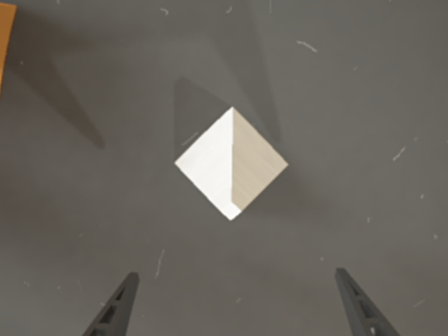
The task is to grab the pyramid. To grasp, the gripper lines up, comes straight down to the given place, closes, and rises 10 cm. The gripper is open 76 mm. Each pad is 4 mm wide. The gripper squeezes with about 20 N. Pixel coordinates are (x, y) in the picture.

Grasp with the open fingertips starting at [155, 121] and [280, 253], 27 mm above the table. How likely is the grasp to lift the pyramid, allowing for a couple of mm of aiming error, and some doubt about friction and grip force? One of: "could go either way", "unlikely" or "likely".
likely
